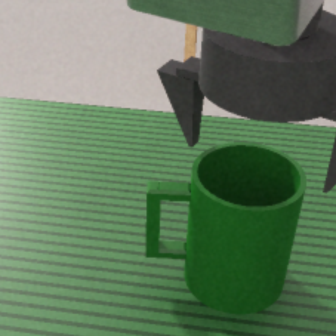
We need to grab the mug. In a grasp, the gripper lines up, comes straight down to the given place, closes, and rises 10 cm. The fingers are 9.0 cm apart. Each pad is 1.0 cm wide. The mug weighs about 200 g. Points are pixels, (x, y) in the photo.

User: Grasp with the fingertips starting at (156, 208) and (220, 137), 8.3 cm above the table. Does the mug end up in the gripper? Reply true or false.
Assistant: false
